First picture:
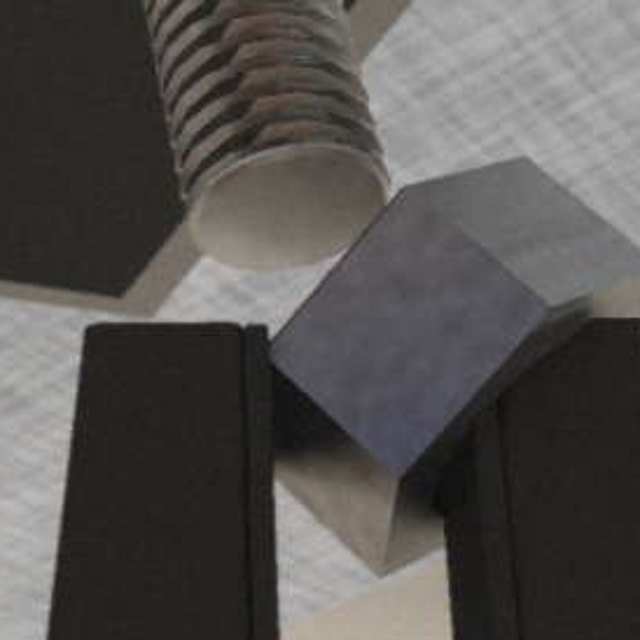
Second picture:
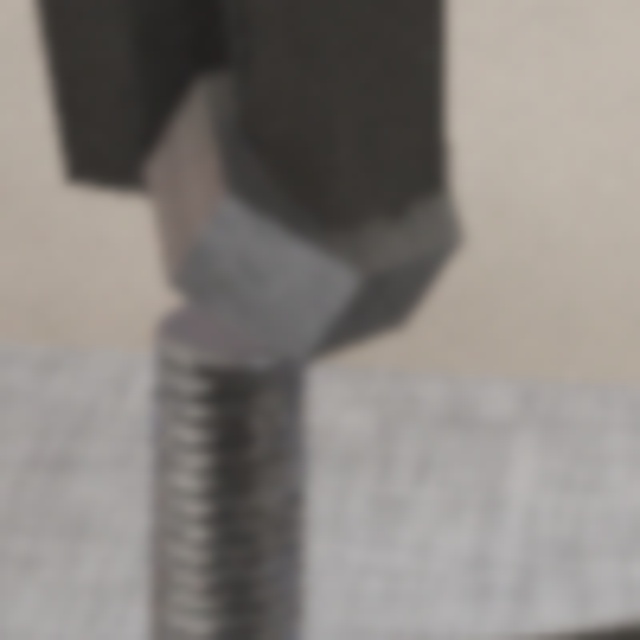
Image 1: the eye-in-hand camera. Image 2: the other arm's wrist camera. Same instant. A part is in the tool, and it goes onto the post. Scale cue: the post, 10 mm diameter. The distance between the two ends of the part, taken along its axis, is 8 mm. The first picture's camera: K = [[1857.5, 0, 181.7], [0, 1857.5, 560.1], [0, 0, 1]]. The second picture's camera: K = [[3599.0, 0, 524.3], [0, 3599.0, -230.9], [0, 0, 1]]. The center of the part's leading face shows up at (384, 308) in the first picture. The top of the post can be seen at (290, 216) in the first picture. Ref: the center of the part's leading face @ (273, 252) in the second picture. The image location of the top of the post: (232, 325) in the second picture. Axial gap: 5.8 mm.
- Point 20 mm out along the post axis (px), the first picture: (378, 597)
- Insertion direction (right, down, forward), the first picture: [-0.16, -0.89, 0.42]
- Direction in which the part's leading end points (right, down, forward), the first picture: [-0.66, -0.66, 0.35]
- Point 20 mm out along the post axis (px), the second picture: (238, 18)
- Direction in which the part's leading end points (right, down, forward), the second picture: [-0.46, 0.72, 0.52]
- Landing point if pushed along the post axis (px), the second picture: (271, 340)
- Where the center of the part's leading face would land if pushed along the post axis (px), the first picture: (359, 206)

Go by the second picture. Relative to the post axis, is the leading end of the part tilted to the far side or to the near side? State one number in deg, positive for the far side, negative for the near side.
22

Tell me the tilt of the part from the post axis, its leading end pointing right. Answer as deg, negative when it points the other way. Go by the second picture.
-24

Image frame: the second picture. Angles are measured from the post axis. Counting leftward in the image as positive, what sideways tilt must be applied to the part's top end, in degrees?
24°

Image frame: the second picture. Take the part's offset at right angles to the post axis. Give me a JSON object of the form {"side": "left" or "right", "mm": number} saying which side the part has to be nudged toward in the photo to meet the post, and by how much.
{"side": "left", "mm": 2.4}

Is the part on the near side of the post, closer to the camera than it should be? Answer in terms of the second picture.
Yes
